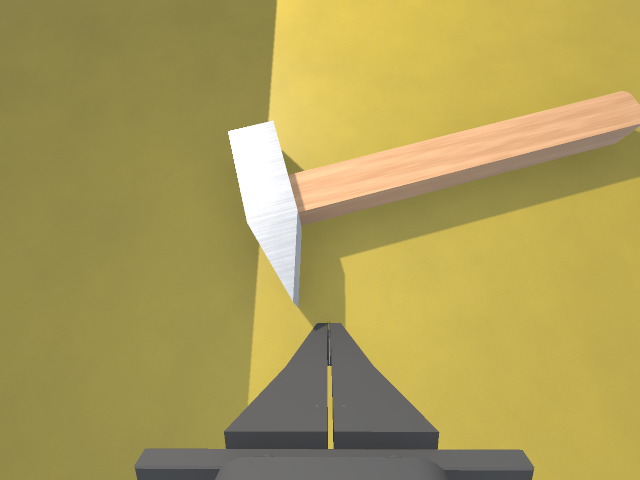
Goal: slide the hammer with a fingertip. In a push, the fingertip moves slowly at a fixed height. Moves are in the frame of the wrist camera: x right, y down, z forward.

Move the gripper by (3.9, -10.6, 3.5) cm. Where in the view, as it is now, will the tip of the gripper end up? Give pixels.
(385, 153)

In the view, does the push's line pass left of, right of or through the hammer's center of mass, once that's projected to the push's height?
Right of it

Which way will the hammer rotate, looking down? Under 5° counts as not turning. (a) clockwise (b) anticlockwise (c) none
b

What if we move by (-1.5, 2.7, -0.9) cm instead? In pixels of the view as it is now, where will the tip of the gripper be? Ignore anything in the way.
(301, 383)
